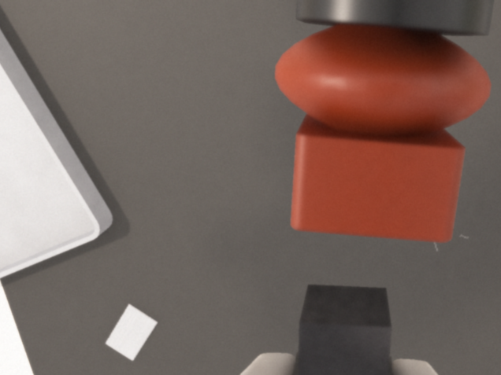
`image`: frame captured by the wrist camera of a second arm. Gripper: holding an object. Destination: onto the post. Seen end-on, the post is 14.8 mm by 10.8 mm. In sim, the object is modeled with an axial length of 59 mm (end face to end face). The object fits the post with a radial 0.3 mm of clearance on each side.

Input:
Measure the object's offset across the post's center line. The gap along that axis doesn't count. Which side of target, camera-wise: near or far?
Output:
Near.

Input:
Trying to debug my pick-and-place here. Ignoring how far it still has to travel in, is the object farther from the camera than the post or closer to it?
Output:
Closer

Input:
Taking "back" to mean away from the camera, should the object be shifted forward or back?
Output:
back

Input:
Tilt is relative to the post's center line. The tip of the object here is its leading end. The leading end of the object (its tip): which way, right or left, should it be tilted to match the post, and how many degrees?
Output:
Right, 3°

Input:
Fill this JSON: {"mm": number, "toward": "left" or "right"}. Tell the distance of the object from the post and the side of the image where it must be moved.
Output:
{"mm": 2.1, "toward": "left"}

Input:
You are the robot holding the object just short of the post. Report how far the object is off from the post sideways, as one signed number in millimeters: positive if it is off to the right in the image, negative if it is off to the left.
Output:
+2.1 mm

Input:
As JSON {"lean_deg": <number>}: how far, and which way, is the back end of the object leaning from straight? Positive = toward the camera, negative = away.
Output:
{"lean_deg": 2}
